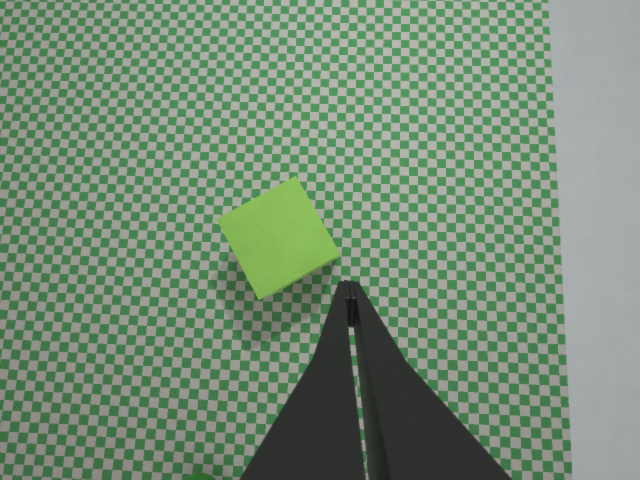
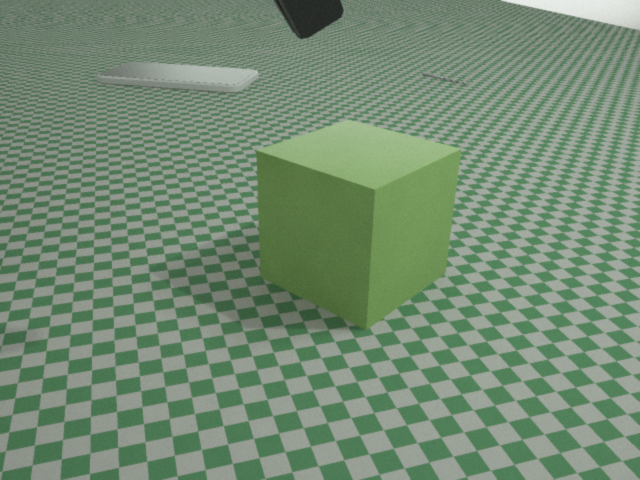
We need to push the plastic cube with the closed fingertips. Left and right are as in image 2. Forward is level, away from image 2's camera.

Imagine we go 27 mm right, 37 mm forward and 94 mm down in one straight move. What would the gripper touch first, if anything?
The plastic cube
